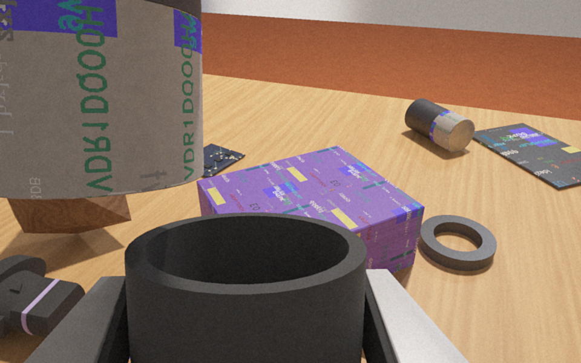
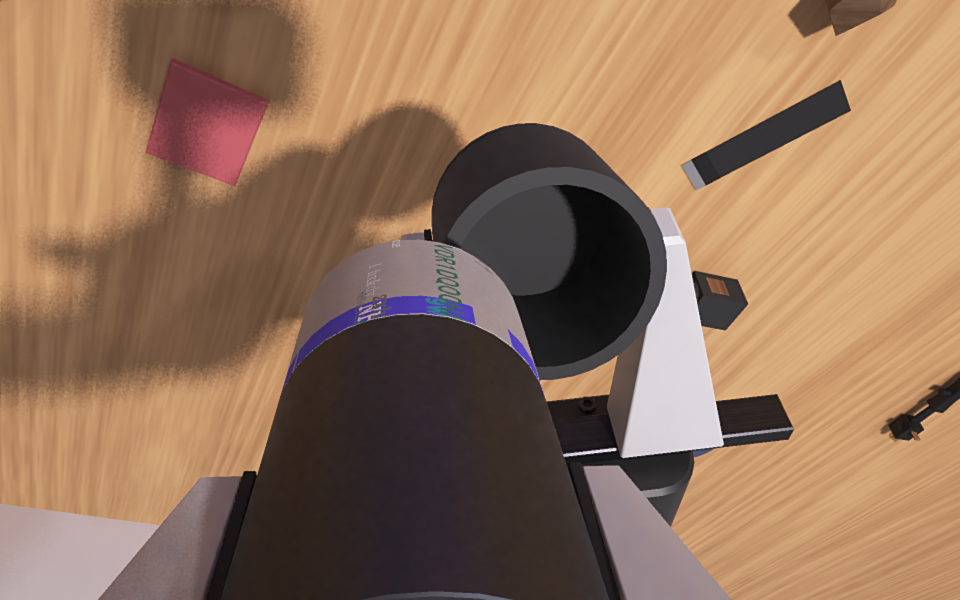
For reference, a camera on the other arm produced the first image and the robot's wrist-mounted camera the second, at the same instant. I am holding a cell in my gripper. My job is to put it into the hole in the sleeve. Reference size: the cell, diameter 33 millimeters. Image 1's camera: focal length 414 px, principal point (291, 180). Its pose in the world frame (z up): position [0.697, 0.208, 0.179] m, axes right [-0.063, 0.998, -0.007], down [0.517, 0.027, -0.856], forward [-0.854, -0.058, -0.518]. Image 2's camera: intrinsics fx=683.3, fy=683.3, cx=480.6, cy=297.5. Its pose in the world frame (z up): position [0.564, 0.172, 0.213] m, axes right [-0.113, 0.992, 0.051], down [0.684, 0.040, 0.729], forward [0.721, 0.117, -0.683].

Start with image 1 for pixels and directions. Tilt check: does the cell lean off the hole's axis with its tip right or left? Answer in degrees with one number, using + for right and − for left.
0
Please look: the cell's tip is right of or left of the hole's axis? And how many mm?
Left, 23.5 mm
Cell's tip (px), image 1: (93, 176)
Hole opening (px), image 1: (249, 242)
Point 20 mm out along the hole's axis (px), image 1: (248, 121)
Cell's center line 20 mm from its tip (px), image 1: (84, 39)
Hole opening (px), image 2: (552, 281)
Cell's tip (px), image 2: (412, 340)
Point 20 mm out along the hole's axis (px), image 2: (578, 340)
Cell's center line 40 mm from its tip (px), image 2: (415, 539)
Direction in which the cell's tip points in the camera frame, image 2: [-0.10, -0.44, 0.89]
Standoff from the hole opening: 11.5 mm
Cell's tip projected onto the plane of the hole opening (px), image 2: (413, 306)
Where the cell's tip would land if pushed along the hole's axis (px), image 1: (98, 248)
